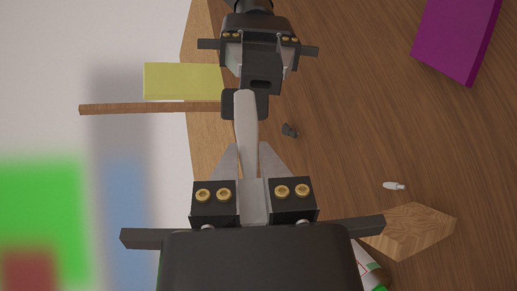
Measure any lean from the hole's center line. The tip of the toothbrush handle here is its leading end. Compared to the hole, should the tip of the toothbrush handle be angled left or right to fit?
Right.
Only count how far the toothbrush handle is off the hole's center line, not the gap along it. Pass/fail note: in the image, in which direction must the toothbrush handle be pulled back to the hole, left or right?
Right
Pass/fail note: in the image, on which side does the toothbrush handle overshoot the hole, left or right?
Left
